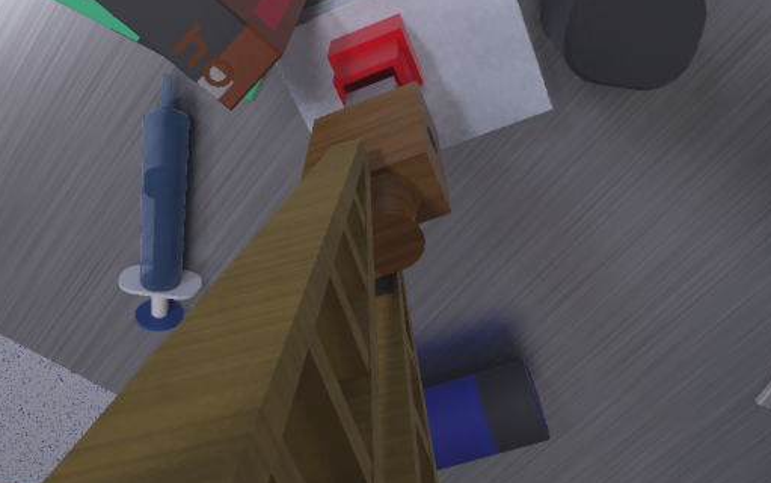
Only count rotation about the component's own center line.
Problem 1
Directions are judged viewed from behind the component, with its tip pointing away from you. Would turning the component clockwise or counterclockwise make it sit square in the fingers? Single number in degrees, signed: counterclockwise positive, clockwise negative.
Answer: -6

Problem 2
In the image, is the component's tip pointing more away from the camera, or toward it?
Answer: away

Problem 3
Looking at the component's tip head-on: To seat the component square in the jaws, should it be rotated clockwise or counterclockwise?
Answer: counterclockwise
